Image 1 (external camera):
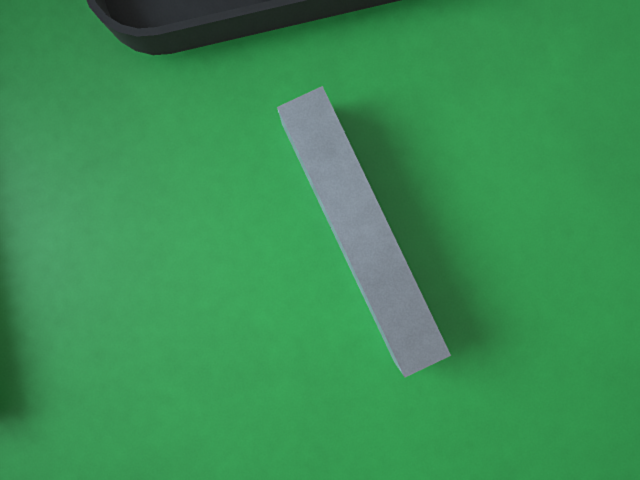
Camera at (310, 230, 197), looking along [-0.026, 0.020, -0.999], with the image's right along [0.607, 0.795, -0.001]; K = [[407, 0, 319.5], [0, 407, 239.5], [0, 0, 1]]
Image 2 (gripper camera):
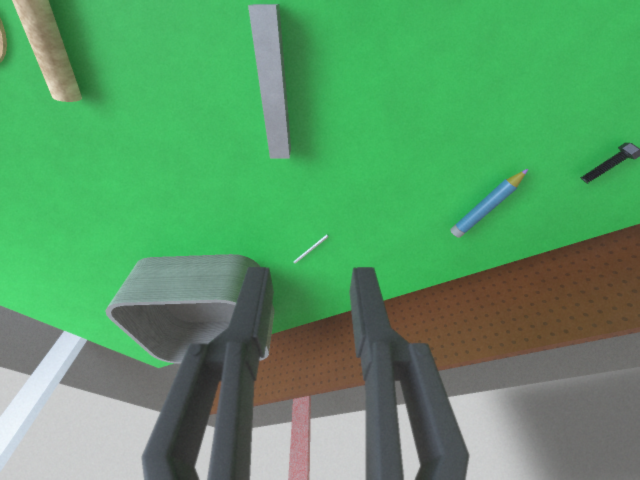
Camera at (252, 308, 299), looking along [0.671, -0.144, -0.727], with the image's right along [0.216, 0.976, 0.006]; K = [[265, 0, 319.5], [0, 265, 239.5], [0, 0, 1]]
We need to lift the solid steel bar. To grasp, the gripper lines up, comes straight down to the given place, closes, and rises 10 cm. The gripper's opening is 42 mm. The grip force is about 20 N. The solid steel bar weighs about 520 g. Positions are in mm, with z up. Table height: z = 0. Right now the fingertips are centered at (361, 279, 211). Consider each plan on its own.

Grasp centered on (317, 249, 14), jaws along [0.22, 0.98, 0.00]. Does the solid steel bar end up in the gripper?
Yes.

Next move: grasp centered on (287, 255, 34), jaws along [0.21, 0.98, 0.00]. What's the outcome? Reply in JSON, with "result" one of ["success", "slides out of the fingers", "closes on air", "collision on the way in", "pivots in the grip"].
{"result": "closes on air"}

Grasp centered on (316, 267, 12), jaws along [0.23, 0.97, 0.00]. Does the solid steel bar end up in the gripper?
No.

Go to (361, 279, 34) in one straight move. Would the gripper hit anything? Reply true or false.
false

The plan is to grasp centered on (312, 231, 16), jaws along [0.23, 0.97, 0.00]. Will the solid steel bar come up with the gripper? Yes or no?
No
